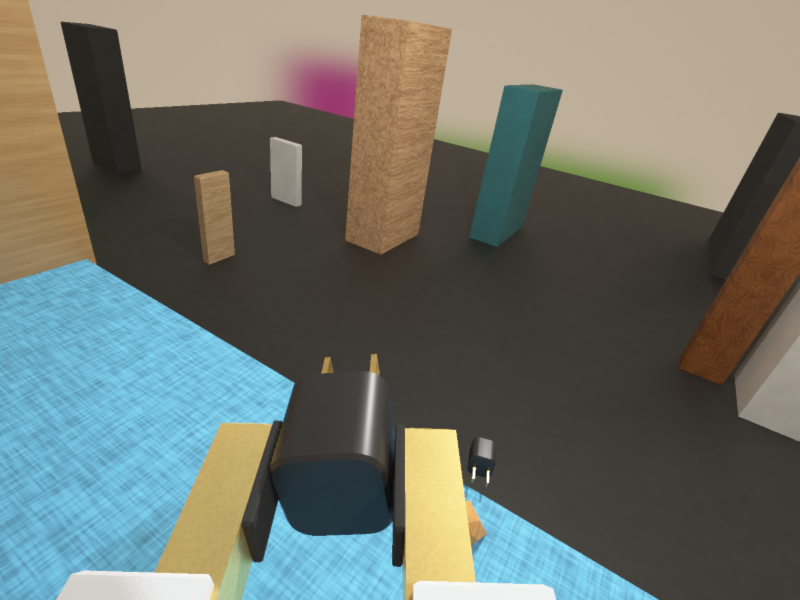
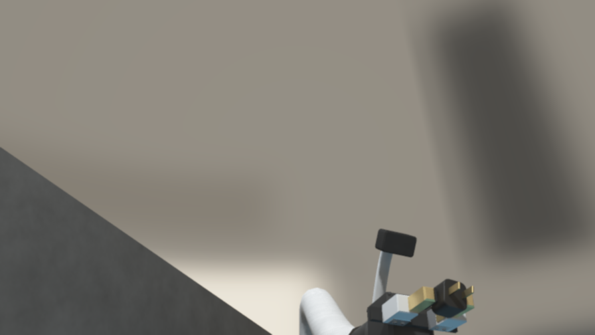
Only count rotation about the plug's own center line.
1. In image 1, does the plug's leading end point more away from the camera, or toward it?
Away
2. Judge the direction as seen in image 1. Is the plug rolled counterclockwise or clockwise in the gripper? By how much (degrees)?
Counterclockwise, 7°
